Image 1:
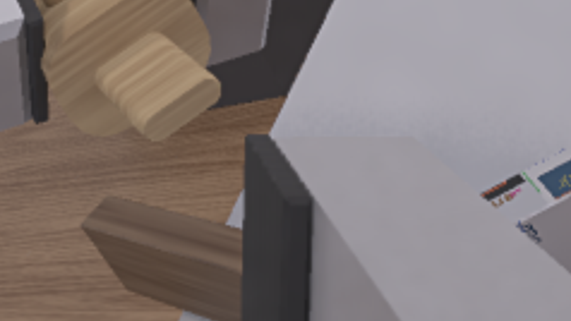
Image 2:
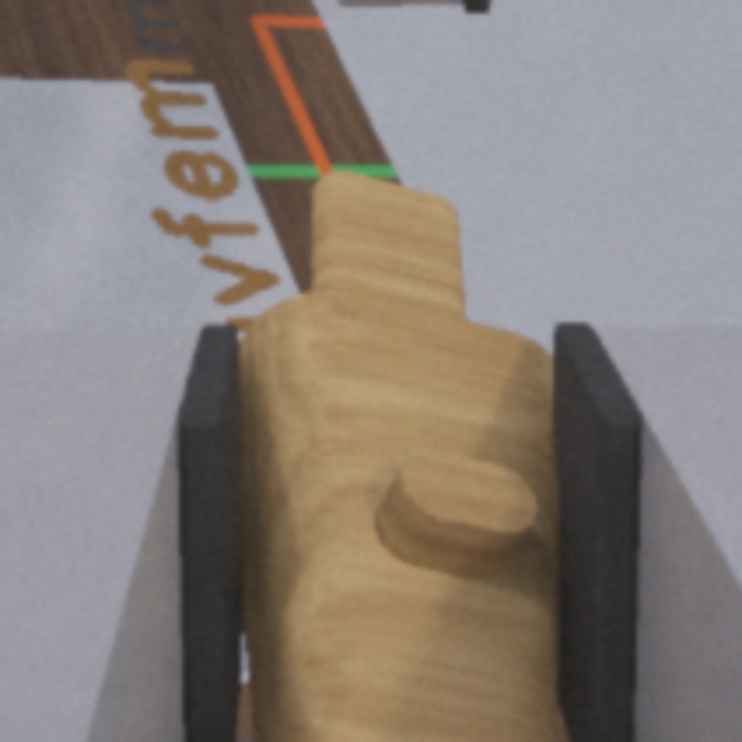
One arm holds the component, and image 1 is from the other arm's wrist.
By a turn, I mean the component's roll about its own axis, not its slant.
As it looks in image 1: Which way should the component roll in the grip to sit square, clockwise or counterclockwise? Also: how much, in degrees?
clockwise, 20 deg
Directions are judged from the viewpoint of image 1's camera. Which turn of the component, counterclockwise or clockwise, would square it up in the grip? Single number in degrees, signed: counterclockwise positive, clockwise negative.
-20
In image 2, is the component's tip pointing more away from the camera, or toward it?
away
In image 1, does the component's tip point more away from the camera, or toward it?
toward
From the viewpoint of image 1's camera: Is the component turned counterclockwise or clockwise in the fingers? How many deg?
counterclockwise, 20 deg
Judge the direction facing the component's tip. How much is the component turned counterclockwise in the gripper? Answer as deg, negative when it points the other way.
20
